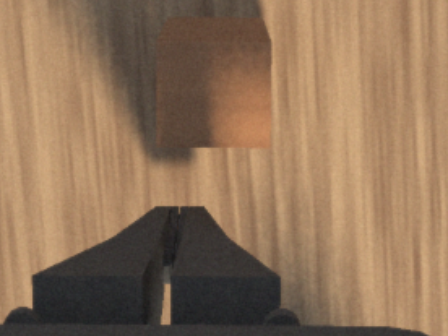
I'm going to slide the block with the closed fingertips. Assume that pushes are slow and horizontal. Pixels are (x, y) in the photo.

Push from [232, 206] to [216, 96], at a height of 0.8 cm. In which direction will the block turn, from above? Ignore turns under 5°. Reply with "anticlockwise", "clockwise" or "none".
none
